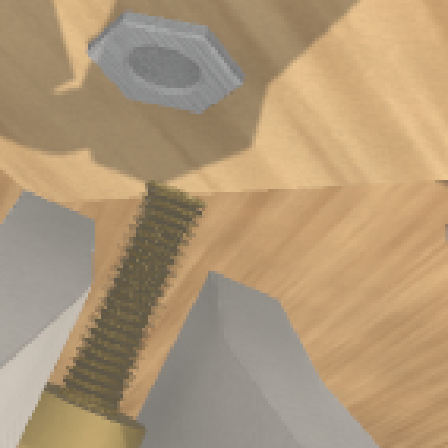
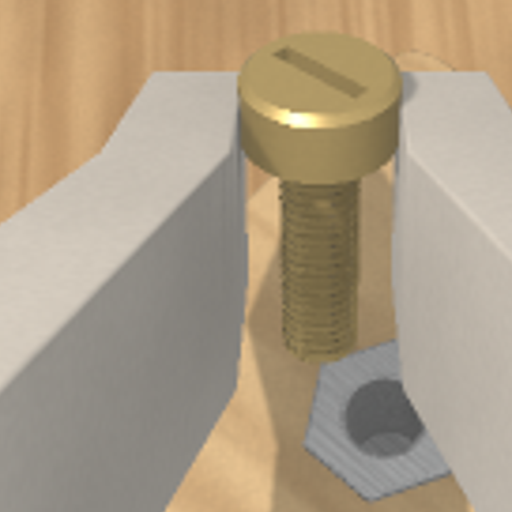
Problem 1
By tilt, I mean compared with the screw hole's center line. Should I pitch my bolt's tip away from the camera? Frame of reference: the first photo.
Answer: Yes.
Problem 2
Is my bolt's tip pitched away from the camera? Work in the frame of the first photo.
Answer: No.
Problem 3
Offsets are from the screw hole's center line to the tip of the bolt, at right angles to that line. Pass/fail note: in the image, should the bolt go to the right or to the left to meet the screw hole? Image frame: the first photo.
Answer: To the left
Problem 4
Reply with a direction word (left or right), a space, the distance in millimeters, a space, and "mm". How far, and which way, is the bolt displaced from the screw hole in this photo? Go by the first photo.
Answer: right 5 mm
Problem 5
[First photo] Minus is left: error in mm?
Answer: 5 mm
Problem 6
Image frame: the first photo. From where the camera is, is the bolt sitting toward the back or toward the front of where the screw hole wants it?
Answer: back
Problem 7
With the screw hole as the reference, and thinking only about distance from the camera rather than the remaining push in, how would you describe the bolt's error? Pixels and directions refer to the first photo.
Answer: Further from the camera than the target
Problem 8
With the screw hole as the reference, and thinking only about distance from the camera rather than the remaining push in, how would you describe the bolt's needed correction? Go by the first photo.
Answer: Closer to the camera
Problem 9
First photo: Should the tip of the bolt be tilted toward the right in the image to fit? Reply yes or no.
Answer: no
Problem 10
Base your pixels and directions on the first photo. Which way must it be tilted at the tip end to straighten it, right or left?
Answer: left
